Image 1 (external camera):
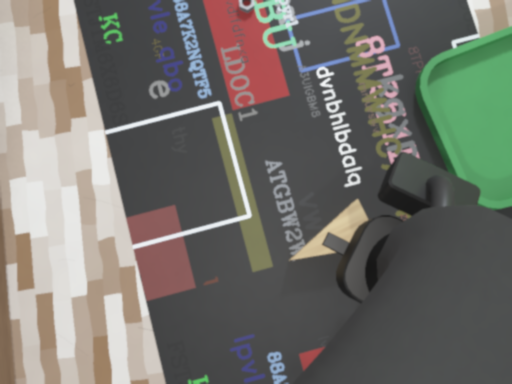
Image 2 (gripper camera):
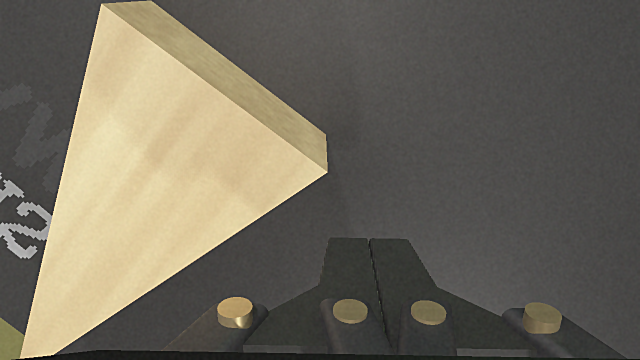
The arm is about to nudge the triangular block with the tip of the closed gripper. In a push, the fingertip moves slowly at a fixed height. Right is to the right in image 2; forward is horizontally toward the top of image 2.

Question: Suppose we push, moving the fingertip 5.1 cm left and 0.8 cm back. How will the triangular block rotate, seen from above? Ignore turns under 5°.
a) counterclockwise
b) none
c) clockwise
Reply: c

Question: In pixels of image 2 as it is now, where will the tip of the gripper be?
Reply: (103, 298)

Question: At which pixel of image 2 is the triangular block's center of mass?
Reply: (161, 180)

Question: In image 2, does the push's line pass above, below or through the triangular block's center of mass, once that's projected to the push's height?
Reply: Below it

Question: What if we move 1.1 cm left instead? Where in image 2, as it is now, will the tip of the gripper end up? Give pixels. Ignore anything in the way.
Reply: (306, 264)
